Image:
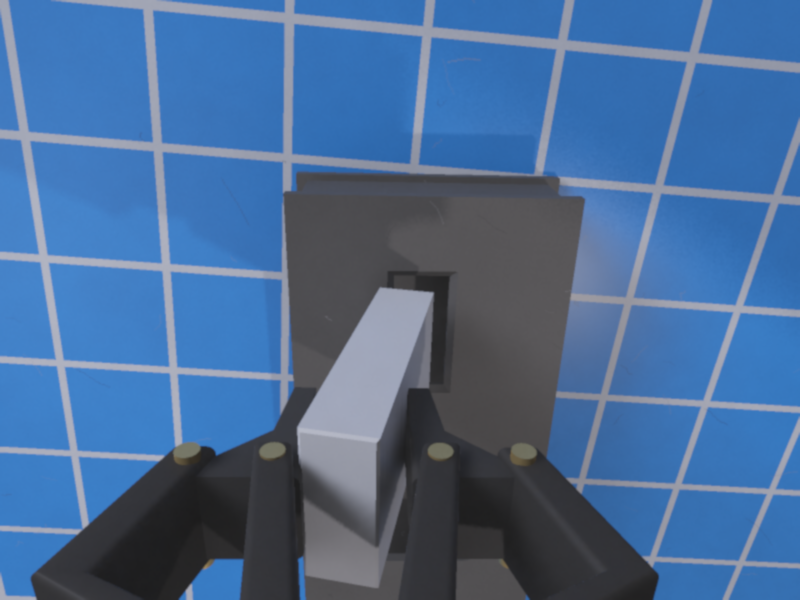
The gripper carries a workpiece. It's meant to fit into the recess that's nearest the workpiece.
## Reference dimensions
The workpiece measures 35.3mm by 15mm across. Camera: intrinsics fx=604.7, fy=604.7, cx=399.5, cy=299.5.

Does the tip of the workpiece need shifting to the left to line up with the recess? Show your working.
Tip at [405, 346], recess at [420, 334]
Gap along the axis ≈ 7.8 mm
Pushed straight in, it lands at [404, 334]
Its miss has a component of 15.7 px to the left
Scale that way ≈ 3.35 px/mm
Offset = 15.7 / 3.35 = 4.7 mm
Final answer: no

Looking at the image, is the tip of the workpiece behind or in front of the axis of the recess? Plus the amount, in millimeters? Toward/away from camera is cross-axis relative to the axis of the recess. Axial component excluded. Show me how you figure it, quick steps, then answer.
Tip at [405, 346], recess at [420, 334]
Gap along the axis ≈ 7.8 mm
Pushed straight in, it lands at [404, 334]
Its miss has a component of 2.3 px toward the viewer
Scale that way ≈ 2.98 px/mm
Offset = 2.3 / 2.98 = 0.8 mm
Final answer: 0.8 mm in front

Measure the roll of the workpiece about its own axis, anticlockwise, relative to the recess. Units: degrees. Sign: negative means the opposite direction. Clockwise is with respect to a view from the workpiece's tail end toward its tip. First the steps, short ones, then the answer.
Across its tip, its midline runs from [381, 343] to [429, 349]
Matched to the recess, that would run from [381, 343] to [429, 349]
So it's rolled about 0°
Final answer: 0

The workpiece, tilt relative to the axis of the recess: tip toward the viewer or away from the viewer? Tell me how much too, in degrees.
2° away
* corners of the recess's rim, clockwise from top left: [394, 277], [450, 278], [444, 387], [391, 387]
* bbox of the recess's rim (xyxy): [391, 277, 450, 387]
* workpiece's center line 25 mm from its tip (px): [387, 391]
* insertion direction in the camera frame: [-0.02, -0.40, 0.92]
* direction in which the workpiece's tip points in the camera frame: [0.19, -0.39, 0.90]
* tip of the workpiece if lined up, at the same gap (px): [421, 347]
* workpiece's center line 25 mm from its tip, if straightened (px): [408, 393]
